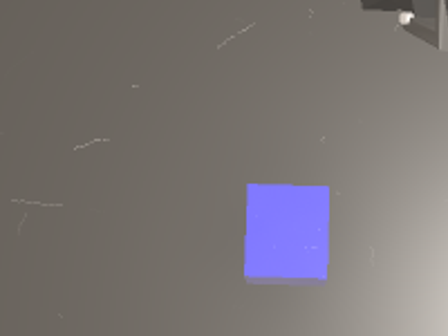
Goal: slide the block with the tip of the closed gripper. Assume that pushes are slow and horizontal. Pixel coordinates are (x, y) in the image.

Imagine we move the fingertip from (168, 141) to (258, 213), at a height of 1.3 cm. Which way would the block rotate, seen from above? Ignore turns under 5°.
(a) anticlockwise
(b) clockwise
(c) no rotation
b
